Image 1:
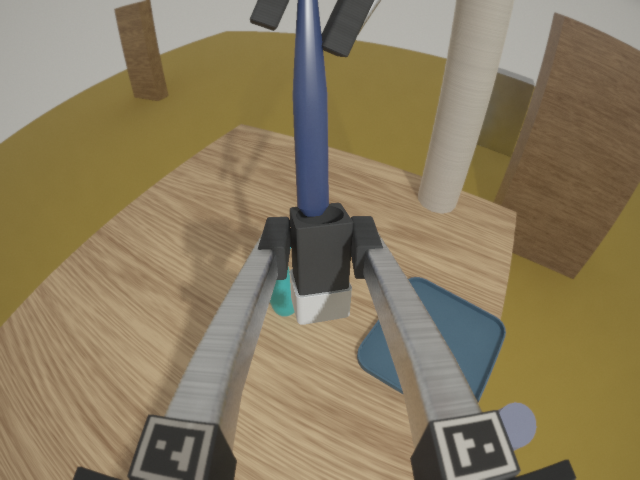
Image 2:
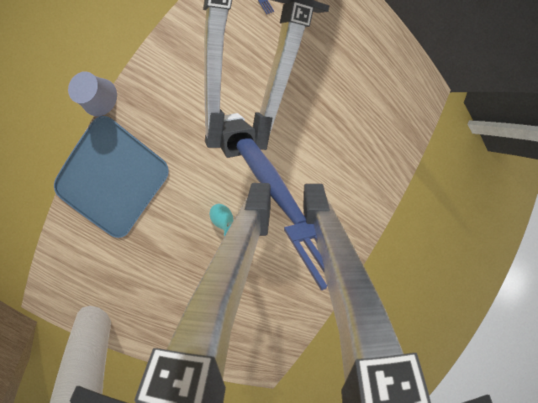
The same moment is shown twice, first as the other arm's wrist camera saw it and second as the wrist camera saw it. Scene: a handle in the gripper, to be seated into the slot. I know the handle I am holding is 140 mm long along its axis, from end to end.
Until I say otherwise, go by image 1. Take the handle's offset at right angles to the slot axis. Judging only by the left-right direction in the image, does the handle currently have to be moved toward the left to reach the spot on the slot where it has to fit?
No
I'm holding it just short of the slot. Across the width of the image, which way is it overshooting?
To the left.
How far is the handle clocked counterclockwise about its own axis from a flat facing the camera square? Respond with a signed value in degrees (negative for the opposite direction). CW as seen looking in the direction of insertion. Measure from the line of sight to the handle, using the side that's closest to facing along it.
9
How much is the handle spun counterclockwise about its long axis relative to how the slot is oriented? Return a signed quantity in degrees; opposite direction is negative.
-2
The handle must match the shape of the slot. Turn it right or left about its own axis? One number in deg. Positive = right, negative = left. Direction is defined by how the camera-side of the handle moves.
2
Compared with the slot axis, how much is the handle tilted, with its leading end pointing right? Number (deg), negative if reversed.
1
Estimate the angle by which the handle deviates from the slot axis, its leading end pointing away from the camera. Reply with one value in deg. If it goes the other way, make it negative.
-5
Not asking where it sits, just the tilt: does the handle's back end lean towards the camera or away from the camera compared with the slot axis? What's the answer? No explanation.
Away
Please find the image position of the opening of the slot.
x=320, y=214
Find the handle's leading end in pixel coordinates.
x=313, y=213
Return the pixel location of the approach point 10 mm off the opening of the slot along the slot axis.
x=320, y=193
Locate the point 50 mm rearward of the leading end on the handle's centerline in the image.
x=310, y=97
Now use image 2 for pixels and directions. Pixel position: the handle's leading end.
x=244, y=143
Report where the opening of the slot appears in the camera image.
x=240, y=143
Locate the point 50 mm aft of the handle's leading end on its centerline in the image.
x=265, y=173
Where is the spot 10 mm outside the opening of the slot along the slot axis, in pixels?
x=243, y=147
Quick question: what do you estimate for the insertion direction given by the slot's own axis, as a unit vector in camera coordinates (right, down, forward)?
[-0.33, -0.47, 0.82]
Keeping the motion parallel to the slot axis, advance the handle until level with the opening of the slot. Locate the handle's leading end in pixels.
x=244, y=143
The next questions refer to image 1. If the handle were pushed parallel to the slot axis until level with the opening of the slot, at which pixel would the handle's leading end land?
x=313, y=214
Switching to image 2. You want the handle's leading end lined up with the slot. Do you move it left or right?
Left
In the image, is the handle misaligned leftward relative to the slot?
No
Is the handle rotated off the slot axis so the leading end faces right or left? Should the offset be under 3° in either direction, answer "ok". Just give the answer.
ok
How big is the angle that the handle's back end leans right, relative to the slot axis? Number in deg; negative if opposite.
0
